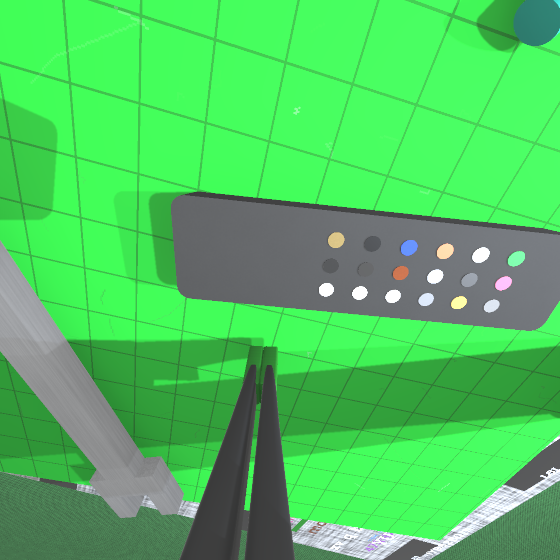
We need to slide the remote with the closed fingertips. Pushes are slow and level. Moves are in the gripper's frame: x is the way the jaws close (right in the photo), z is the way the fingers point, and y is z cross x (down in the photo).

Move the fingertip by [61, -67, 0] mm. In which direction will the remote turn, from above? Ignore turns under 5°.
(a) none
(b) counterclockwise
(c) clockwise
a
